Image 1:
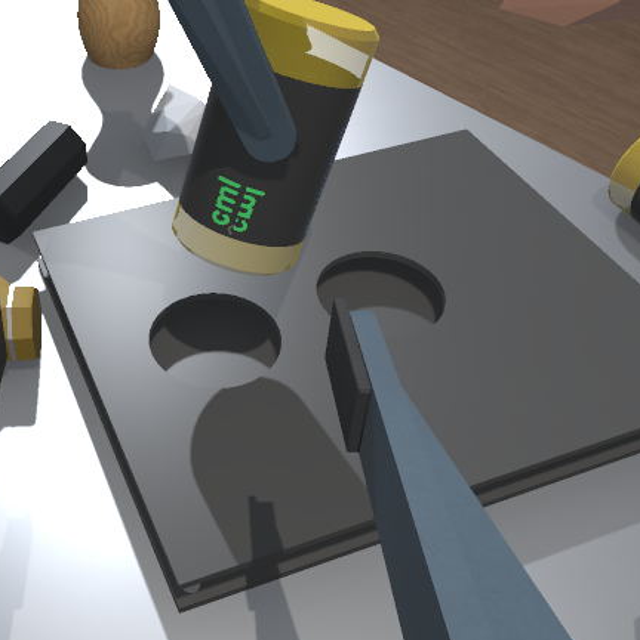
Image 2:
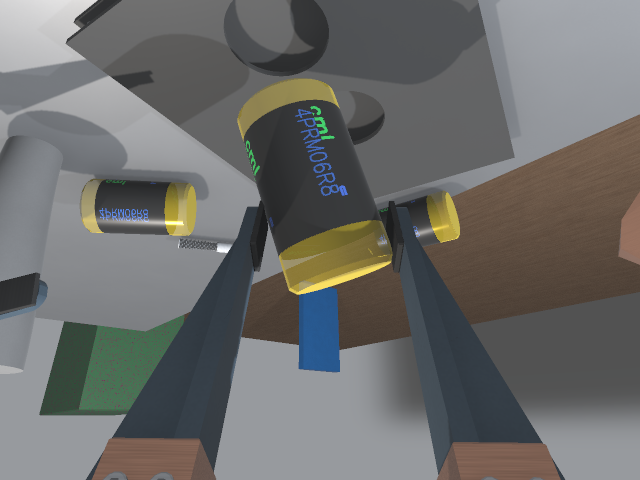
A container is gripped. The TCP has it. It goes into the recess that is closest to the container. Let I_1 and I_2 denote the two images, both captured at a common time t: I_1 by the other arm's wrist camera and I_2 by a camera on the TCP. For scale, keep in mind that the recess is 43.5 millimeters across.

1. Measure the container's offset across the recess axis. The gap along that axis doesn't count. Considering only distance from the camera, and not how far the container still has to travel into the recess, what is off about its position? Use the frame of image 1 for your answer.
It is too far from the camera
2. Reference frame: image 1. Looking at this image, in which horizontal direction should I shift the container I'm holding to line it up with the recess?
To the left.
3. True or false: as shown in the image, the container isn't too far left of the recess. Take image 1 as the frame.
True
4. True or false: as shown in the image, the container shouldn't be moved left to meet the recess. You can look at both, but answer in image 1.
False
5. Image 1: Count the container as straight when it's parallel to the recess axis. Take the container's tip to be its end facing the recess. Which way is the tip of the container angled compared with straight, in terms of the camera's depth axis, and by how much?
Toward the camera, 16°
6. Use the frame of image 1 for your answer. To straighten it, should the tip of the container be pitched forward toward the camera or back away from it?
The tip should be pitched back away from the camera.
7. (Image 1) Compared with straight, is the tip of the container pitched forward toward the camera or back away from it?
The tip is pitched forward toward the camera.
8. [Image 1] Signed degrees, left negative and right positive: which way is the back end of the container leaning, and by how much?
+14°
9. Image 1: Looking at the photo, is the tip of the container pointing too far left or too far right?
It's pointing too far left.
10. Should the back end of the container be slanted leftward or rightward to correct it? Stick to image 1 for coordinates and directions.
It should be slanted leftward.
